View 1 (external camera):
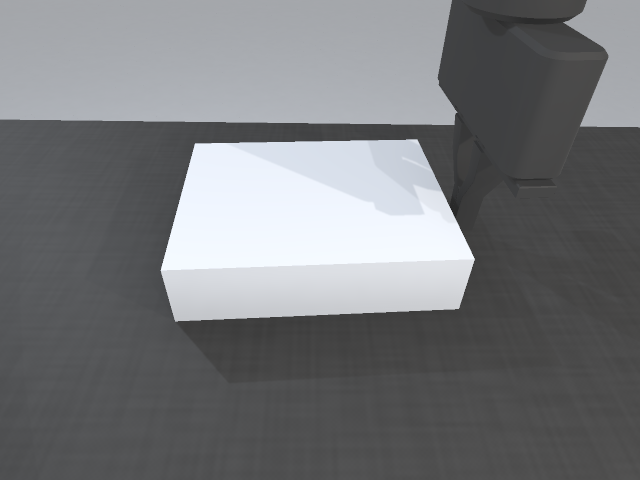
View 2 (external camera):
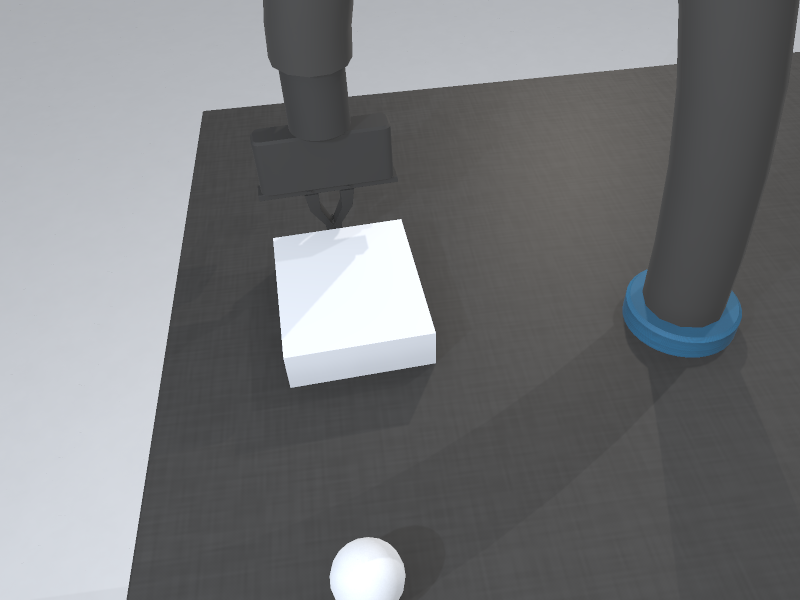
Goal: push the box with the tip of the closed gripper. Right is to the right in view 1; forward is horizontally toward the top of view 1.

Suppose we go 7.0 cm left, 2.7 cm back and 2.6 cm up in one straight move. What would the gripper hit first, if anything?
The box
